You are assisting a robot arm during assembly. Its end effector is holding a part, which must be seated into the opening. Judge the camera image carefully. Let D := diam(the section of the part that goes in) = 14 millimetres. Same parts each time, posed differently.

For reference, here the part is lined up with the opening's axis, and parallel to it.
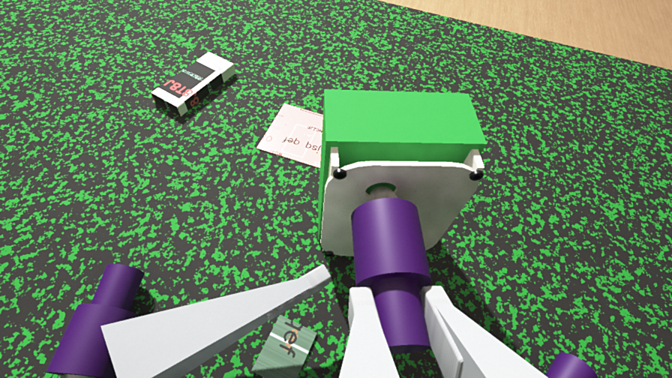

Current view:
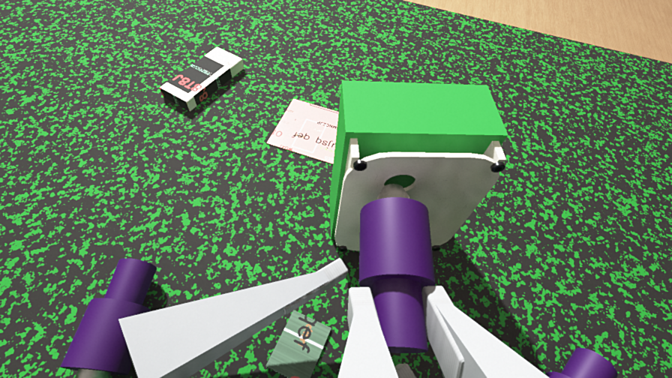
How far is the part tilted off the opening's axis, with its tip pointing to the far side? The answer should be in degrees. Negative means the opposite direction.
-1.5
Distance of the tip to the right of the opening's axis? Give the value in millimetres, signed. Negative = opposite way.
-3.5

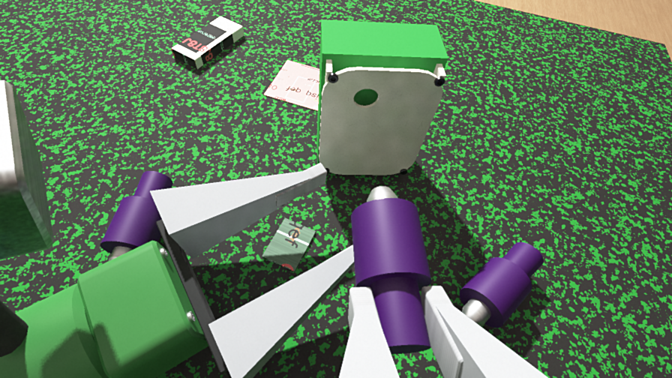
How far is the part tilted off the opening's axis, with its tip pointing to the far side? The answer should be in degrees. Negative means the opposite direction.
+0.1
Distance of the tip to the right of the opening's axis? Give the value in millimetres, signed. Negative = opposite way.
+1.5
